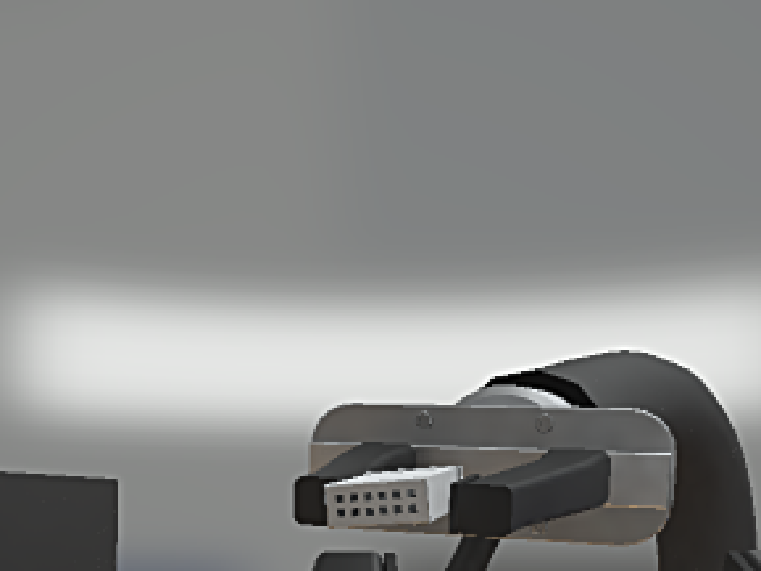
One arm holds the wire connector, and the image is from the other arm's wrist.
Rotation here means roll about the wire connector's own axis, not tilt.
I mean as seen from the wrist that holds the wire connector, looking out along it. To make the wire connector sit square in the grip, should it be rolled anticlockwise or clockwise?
Anticlockwise
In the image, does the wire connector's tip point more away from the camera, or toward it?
Toward
